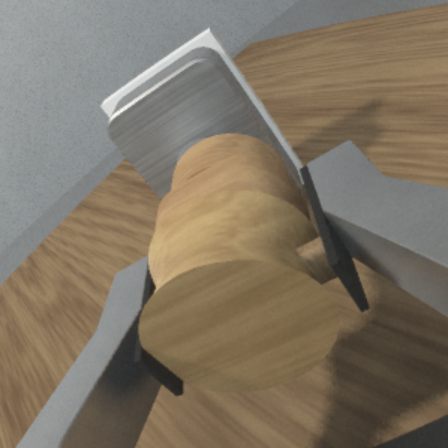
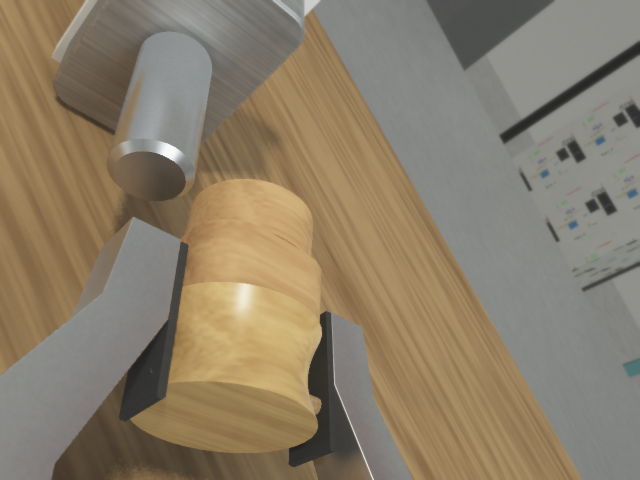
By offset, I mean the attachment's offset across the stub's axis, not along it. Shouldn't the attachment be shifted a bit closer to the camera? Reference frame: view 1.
No
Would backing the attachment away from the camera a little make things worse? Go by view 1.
No
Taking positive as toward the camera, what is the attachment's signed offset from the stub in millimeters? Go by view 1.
+24.0 mm
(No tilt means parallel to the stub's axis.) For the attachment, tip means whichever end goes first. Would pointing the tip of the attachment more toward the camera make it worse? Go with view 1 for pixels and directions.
Yes
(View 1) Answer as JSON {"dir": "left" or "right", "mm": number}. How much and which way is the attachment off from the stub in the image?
{"dir": "right", "mm": 6.9}
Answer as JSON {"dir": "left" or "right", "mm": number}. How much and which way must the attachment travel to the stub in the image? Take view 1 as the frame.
{"dir": "left", "mm": 6.9}
